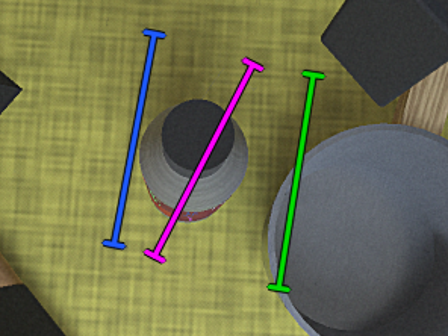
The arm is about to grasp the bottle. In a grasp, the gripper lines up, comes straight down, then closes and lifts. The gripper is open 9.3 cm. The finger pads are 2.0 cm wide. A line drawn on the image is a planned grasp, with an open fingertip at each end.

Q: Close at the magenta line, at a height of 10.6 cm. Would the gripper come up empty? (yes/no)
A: no
